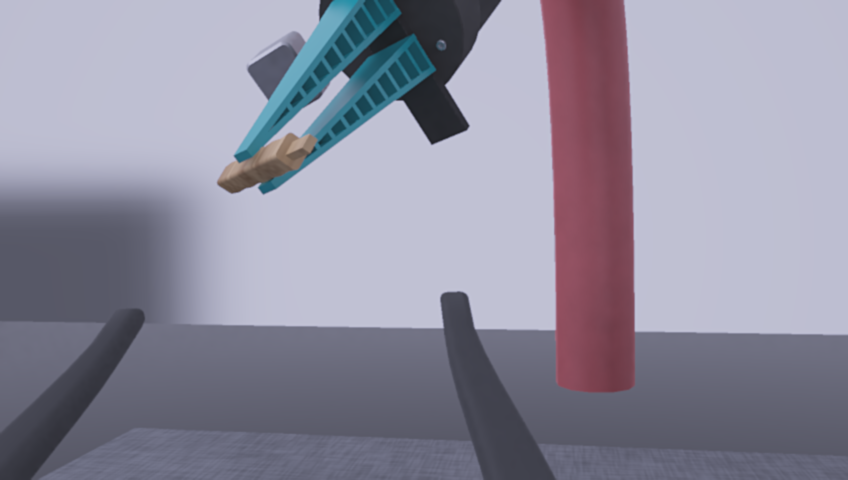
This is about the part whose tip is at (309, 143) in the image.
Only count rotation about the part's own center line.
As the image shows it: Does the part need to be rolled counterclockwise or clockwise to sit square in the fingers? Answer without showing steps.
Clockwise

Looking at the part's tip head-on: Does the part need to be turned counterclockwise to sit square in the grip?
No

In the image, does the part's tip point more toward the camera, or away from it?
Toward
